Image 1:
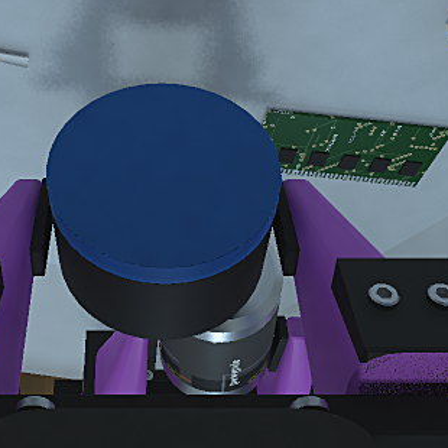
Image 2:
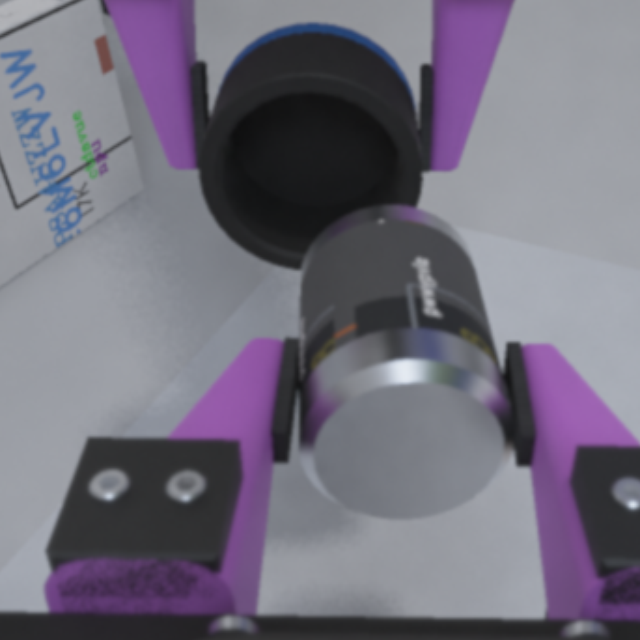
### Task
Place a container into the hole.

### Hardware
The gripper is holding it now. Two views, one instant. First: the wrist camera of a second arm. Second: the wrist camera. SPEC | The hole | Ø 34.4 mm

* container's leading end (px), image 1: (218, 268)
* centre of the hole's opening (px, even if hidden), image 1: (161, 245)
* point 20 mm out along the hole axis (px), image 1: (159, 293)
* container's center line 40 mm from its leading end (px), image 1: (214, 344)
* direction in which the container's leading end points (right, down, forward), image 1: [-0.05, -0.66, -0.75]
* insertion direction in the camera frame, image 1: [0.00, -0.66, -0.75]
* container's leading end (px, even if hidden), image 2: (387, 274)
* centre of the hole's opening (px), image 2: (311, 180)
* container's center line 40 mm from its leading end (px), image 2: (406, 433)
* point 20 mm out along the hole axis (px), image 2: (306, 236)
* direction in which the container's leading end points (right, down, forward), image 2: [-0.08, -0.58, 0.81]
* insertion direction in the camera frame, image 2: [-0.03, -0.58, 0.81]
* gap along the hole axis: 21 mm
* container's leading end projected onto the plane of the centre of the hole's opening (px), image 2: (384, 213)
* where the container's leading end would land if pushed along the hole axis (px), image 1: (226, 216)
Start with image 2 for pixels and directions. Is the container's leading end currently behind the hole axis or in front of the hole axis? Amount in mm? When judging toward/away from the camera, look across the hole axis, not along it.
behind, 7 mm
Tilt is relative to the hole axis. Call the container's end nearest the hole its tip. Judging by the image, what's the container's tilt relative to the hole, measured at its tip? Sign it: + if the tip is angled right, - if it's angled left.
-3°
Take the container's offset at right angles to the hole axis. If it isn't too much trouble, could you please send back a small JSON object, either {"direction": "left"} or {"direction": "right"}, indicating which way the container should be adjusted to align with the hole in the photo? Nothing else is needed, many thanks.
{"direction": "left"}
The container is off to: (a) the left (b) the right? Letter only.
b
